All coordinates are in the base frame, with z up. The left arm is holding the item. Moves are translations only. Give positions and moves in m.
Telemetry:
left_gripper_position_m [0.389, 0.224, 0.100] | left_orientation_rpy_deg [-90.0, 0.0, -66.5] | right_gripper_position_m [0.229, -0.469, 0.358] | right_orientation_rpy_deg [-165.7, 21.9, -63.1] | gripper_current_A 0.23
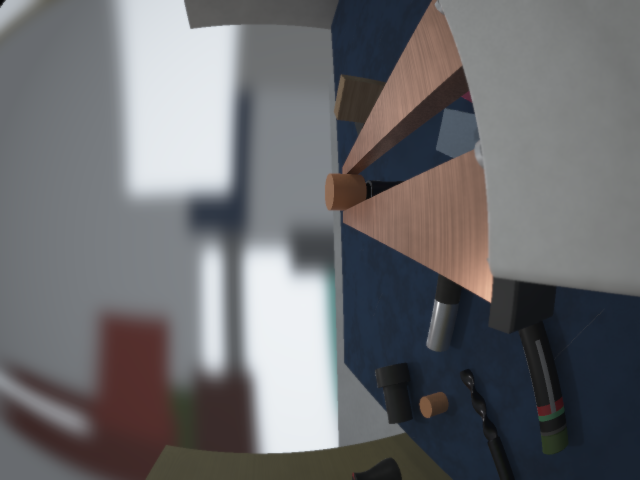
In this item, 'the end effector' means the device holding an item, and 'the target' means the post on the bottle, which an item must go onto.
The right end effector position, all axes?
[0.229, -0.469, 0.358]
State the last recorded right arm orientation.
[-165.7, 21.9, -63.1]
